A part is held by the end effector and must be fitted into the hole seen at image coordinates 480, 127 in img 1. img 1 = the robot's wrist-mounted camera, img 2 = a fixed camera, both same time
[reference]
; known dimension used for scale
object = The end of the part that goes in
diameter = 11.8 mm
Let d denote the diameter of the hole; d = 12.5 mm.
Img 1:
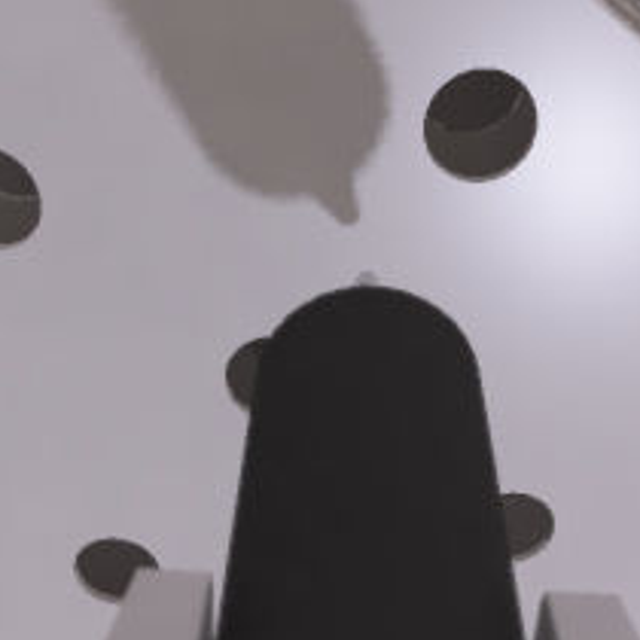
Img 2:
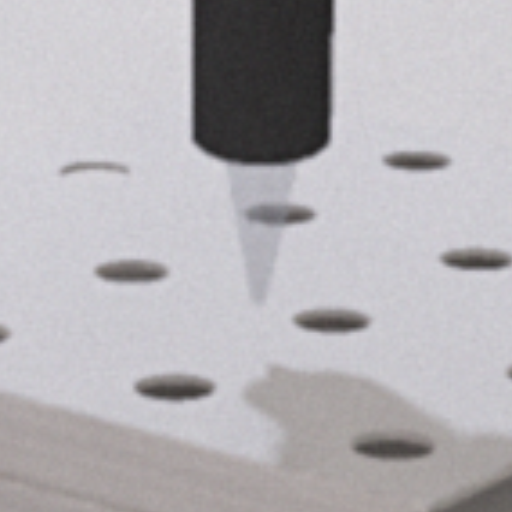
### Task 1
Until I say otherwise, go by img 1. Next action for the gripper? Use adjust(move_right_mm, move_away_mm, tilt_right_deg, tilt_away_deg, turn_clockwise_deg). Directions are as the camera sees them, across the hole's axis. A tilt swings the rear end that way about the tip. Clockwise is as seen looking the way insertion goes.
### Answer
adjust(14.2, -11.8, 0, 4, 0)

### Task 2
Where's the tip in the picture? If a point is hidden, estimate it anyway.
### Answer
x=366, y=280

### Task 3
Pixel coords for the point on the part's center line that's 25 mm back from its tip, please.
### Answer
x=367, y=384

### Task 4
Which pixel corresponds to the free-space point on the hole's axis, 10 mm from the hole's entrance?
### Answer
x=488, y=162

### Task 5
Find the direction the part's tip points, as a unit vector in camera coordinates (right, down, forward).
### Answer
[0.02, -0.59, 0.80]

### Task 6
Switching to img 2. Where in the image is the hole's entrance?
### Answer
x=174, y=387

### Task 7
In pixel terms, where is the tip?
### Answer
x=258, y=301

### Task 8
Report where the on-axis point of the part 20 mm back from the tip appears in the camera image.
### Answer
x=260, y=178

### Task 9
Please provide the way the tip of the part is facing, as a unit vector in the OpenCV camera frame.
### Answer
[0.01, 0.92, 0.39]

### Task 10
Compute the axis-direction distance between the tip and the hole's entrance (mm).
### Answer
9.1

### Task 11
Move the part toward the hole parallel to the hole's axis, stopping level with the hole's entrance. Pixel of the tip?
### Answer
x=258, y=358

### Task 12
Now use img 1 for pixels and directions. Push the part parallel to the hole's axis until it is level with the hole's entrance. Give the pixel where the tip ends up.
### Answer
x=365, y=244
